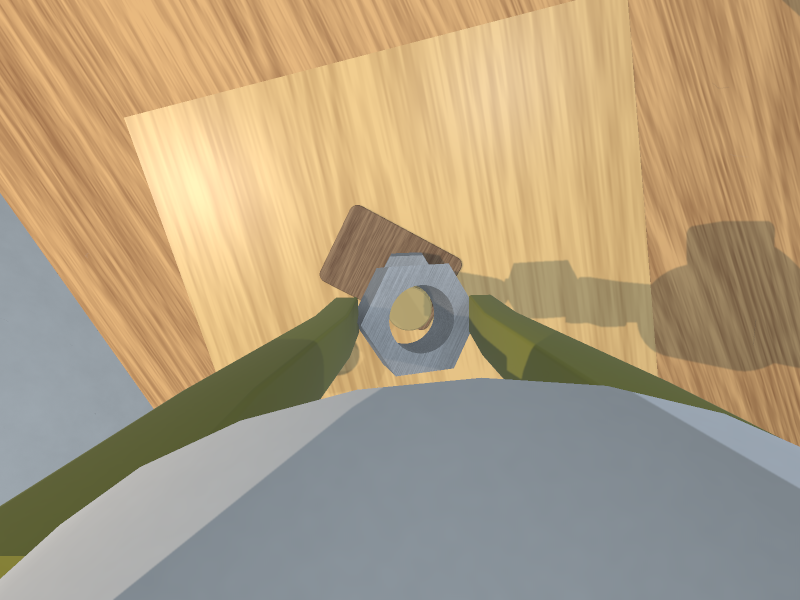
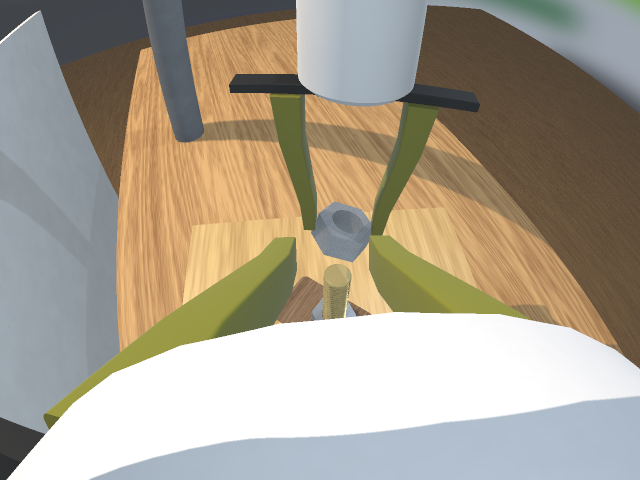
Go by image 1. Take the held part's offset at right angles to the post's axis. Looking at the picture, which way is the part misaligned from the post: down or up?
Up
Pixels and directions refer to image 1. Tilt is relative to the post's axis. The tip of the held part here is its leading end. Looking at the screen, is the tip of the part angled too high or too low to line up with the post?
Too low
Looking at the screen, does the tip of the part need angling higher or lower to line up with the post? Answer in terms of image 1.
Higher
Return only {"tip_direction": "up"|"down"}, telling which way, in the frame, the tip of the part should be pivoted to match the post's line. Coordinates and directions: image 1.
{"tip_direction": "up"}
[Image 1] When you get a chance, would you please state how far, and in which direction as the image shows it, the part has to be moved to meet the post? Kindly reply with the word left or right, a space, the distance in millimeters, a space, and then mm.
right 1.9 mm
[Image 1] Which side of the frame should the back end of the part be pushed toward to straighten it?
Left
